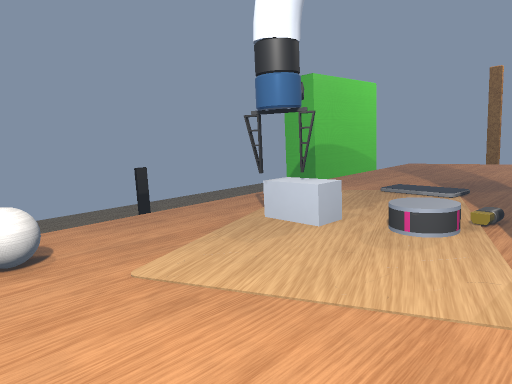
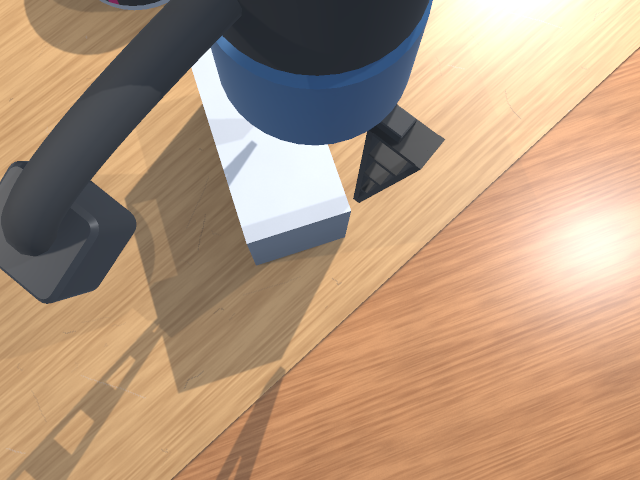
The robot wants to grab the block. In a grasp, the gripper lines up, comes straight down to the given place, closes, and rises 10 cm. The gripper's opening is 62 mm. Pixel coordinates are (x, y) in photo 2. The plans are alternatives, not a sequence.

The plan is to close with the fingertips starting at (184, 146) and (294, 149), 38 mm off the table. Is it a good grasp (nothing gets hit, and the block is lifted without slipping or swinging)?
No

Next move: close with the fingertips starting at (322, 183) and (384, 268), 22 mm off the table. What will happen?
A finger hits the block on the way in.
